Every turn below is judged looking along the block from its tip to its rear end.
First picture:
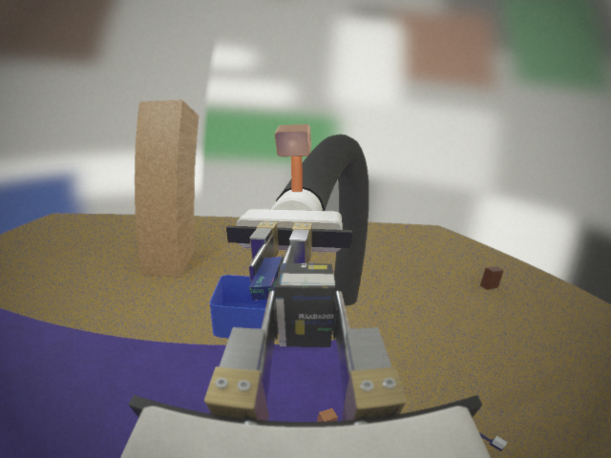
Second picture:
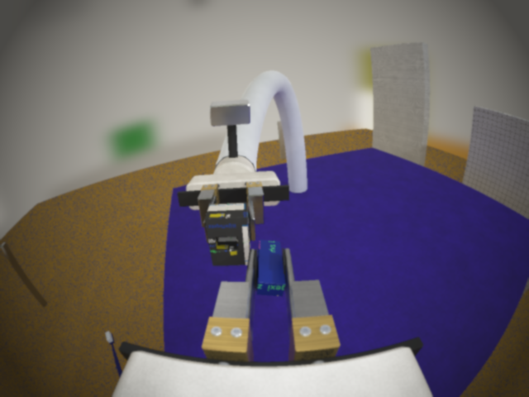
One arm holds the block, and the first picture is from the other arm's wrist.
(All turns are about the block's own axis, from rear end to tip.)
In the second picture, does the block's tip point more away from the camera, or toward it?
away
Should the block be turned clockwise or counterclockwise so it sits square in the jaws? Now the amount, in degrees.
8° clockwise
